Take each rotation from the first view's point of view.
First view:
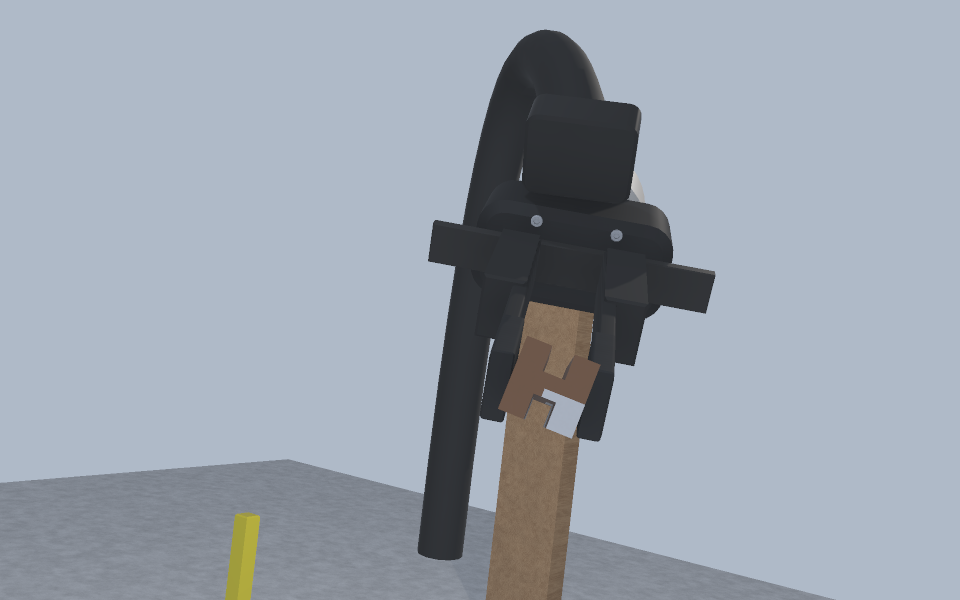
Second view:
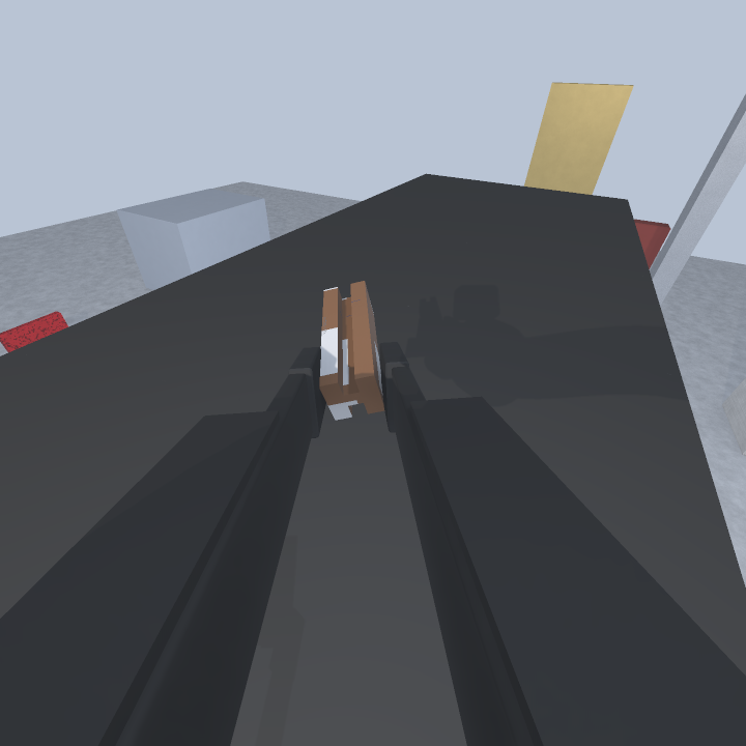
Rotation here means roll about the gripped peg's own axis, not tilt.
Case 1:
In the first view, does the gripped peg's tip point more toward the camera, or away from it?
toward
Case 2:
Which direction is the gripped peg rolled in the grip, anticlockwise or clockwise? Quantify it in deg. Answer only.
clockwise, 11°
